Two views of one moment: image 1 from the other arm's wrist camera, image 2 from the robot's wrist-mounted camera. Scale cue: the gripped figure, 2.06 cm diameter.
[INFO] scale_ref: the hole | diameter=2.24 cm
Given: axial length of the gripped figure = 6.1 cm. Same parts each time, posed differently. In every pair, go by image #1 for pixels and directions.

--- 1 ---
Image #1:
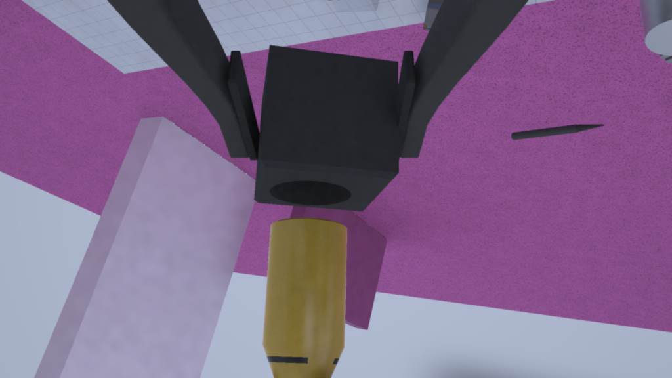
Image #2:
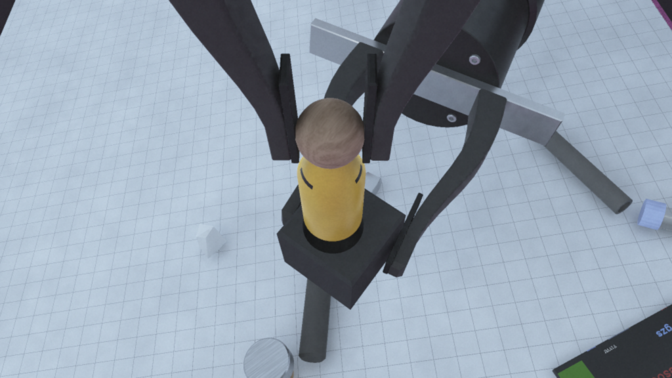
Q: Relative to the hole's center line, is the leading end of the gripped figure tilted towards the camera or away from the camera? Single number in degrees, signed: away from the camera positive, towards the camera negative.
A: 0

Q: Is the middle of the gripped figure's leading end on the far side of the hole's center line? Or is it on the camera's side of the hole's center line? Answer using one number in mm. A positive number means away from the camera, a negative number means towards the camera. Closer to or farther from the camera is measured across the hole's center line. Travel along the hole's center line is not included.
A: 0.0
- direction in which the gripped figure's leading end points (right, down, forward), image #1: [0.03, -0.95, 0.31]

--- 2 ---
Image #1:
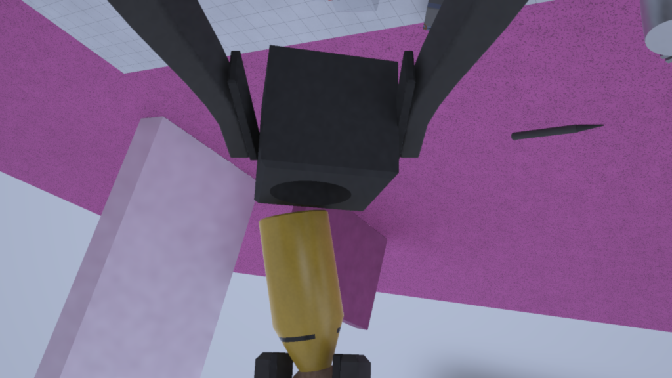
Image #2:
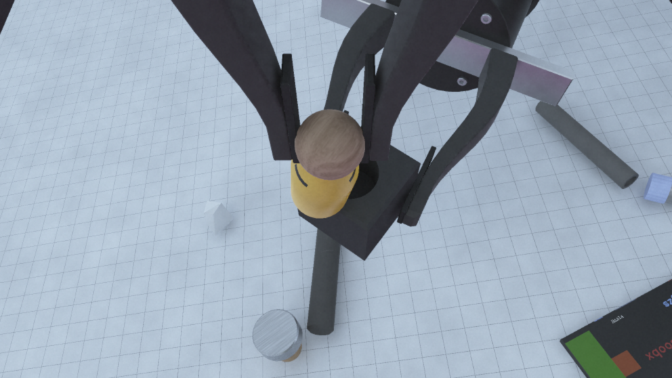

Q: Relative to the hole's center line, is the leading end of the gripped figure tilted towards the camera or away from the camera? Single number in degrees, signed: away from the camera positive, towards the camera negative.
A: -9

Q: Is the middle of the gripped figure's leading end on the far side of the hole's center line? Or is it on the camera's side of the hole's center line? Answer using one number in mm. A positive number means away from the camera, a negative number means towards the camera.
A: 13.0
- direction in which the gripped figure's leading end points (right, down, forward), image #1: [-0.15, -0.98, 0.14]

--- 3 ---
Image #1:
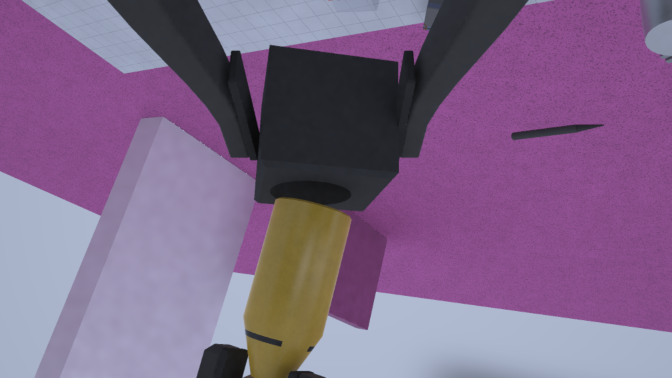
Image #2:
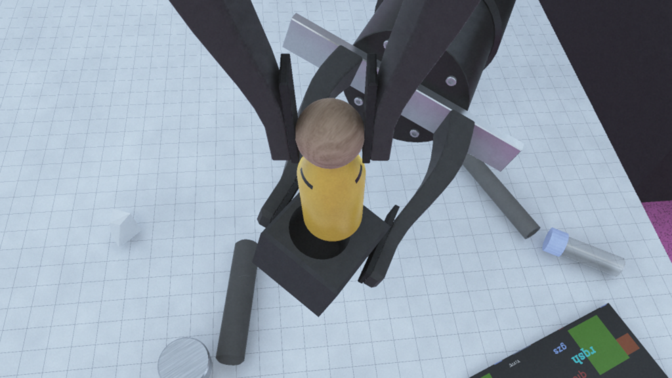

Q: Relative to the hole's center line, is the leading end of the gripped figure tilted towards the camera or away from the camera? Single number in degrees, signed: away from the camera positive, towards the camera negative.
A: -7

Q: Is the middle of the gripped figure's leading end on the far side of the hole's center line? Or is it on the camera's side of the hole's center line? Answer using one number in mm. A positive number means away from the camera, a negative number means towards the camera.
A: -4.9
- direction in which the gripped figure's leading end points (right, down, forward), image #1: [0.24, -0.95, 0.20]

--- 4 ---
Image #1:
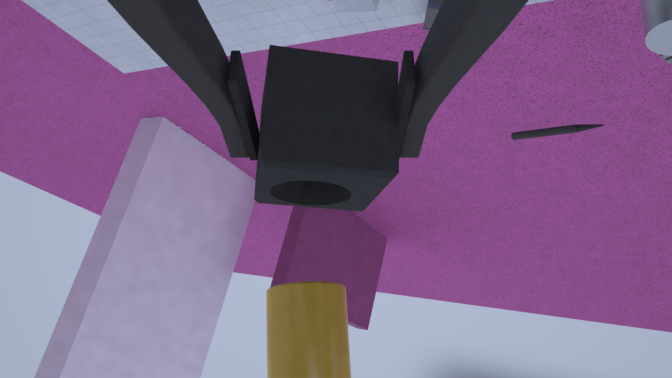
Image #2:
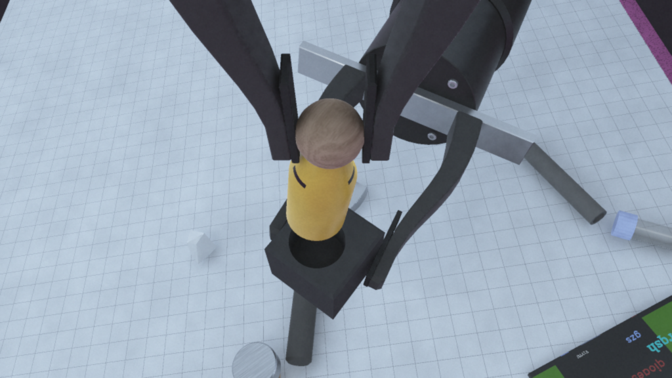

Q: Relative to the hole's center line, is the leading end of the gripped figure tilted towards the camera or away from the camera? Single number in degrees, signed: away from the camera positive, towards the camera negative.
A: 3

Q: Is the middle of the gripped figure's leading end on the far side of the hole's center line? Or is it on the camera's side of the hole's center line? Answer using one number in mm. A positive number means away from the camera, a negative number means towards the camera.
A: -0.2
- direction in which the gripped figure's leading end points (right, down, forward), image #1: [-0.06, -0.94, 0.34]
